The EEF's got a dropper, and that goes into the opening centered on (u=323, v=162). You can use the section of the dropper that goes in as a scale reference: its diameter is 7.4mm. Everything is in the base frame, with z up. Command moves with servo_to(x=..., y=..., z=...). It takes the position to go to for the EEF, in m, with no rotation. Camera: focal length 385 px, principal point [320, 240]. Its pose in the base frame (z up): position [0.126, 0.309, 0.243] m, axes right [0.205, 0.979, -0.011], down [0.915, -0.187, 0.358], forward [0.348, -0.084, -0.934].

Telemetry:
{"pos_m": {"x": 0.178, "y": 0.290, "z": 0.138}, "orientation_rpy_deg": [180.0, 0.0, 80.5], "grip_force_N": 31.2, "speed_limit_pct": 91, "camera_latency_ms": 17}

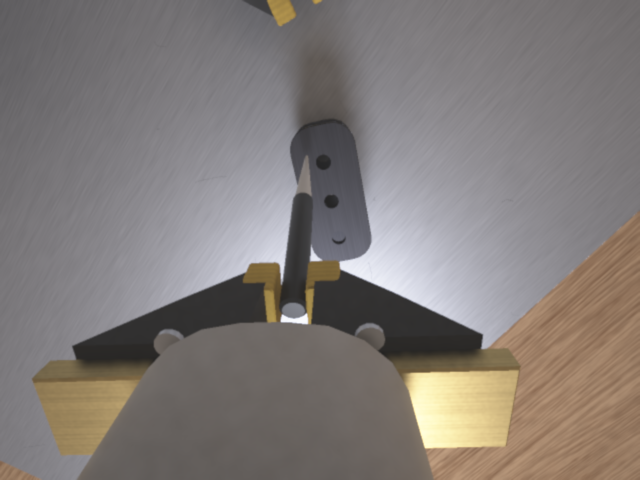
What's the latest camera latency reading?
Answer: 17 ms
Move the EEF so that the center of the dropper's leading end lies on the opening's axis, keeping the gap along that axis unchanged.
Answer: servo_to(x=0.183, y=0.298, z=0.138)
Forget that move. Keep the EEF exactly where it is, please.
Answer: servo_to(x=0.178, y=0.290, z=0.138)
